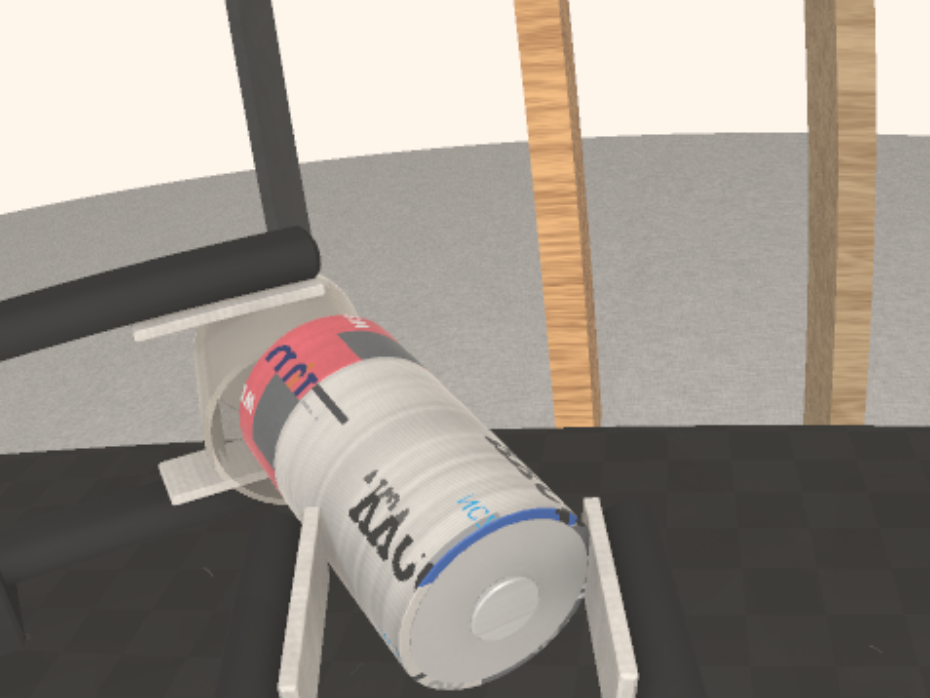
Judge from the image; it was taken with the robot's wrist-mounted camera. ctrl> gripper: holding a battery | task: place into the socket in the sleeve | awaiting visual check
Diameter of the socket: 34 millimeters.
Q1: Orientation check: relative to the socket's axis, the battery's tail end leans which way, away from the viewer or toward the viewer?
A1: away

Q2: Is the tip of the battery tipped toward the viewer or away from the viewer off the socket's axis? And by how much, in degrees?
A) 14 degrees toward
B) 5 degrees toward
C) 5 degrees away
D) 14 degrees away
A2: B

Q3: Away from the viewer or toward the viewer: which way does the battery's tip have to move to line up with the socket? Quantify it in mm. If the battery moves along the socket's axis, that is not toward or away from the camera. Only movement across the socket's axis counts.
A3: away, 7.7 mm

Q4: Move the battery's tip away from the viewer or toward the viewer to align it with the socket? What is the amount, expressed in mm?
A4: away, 7.7 mm

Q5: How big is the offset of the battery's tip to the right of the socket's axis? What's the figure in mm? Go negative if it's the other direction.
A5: 5.8

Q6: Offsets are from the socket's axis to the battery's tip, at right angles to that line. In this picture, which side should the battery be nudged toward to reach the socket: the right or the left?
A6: It should be nudged toward the left.

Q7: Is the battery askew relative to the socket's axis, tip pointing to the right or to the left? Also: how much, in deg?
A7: left, 14 degrees

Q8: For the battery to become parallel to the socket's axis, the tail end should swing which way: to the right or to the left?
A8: left

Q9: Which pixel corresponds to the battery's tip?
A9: [323, 396]

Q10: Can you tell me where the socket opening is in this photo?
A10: [300, 426]

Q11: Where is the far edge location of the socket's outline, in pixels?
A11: [321, 494]

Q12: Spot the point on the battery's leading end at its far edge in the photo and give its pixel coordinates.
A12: [340, 462]

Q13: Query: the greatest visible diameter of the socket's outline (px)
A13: 178 px

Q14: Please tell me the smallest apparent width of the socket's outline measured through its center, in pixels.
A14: 148 px

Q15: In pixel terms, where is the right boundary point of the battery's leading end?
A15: [401, 359]

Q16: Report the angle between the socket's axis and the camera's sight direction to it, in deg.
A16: 33 degrees

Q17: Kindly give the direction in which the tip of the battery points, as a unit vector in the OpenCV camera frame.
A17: [-0.52, -0.60, 0.61]

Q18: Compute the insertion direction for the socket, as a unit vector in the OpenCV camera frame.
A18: [-0.28, -0.64, 0.71]

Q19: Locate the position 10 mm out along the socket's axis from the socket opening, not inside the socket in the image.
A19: [308, 456]

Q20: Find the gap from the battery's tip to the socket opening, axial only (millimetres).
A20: 4.2 mm

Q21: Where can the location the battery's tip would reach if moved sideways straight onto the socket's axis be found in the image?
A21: [303, 438]

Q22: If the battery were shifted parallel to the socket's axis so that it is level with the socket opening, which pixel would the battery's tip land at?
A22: [319, 384]

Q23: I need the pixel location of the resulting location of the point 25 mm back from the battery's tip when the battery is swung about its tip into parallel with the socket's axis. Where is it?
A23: [348, 473]

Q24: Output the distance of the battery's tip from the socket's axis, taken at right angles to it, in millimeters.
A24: 9.6 mm
